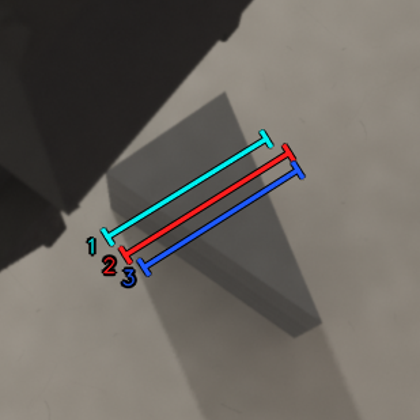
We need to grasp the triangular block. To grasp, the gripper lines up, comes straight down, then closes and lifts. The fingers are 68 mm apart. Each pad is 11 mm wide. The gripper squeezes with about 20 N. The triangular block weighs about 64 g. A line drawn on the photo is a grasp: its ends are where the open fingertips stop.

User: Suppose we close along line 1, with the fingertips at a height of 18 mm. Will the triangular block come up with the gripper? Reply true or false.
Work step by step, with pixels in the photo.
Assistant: Open fingertips: (107, 236) and (266, 138)
Way in: clear.
The fingers overlap it by 18 mm from their tips.
Width at the pads: 43 mm
Once gripped, the pads press on it about 15° from head-on.
Weight: about 64 g
Center of mass: (209, 210), 11 mm horizontally from the middle of where it's gripped
The pads can hold that.
Answer: true
